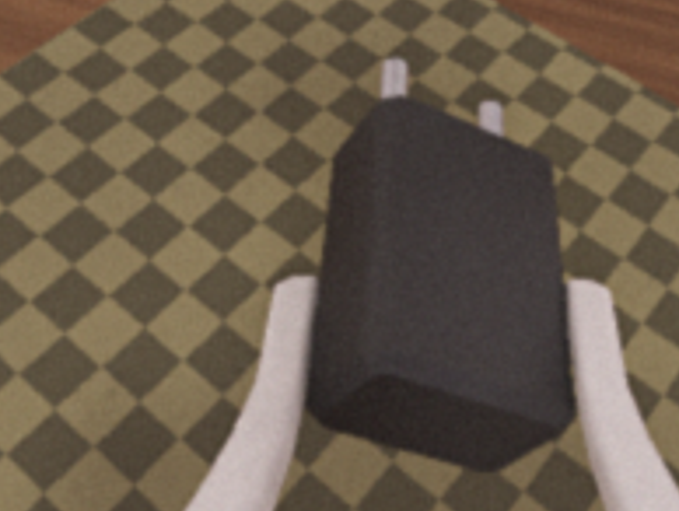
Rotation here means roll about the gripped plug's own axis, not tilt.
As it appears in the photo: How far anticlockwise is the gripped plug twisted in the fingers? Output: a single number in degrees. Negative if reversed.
-32
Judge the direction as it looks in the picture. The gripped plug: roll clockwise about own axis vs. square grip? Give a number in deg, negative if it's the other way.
32
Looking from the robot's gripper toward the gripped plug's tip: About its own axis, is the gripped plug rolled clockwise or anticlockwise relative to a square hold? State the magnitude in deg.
clockwise, 32°
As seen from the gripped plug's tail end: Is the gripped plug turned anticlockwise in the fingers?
no
